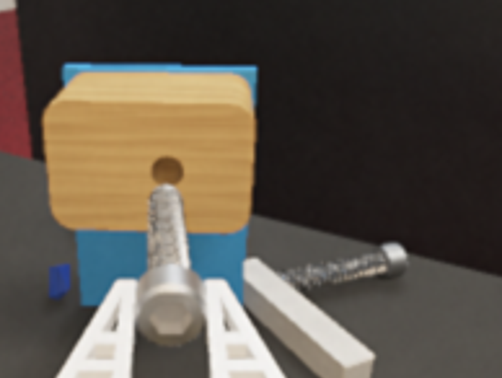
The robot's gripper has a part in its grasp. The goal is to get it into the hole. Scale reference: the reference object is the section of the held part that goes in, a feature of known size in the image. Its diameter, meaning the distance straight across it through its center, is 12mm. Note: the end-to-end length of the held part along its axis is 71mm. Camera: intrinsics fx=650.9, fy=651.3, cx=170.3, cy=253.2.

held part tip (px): [165, 200]
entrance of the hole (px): [167, 171]
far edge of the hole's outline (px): [164, 186]
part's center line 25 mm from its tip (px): [167, 233]
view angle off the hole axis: 21.6°
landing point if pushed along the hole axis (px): [171, 172]
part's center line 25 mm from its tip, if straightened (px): [158, 233]

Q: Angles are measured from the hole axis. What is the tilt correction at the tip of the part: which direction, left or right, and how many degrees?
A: Right, 5.8°

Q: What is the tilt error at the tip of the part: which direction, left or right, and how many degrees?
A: Left, 5.8°
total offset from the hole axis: 1.5 mm
